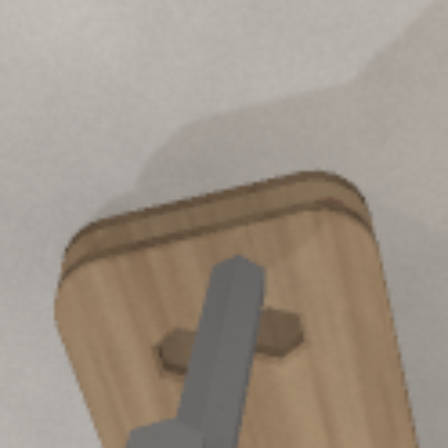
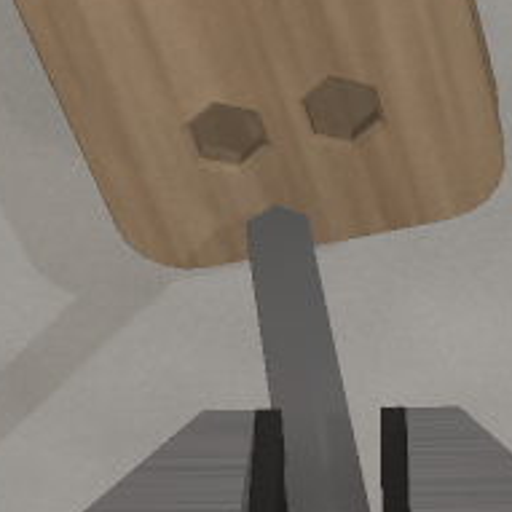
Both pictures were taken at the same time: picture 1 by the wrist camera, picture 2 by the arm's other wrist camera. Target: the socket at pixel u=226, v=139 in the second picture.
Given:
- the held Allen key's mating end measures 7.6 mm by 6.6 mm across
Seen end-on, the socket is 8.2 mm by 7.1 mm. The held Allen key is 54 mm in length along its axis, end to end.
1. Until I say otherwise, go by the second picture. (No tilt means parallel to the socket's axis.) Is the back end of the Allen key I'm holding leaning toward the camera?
Yes.
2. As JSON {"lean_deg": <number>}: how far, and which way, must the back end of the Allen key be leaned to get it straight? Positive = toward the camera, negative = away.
{"lean_deg": -7}
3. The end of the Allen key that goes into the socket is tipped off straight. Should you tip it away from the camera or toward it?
toward
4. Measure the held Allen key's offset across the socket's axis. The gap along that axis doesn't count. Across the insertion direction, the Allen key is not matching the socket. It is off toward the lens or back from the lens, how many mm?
Back from the lens, 9.6 mm.
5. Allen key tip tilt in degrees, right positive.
-8
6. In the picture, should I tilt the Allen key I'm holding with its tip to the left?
No
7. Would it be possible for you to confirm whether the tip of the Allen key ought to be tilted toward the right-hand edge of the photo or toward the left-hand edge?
It ought to be tilted toward the right-hand edge.
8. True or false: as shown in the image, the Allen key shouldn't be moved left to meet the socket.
False
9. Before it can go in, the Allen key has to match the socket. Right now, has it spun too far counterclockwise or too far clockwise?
clockwise
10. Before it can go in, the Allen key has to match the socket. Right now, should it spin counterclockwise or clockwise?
counterclockwise
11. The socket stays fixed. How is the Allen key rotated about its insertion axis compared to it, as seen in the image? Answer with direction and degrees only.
clockwise 13 degrees
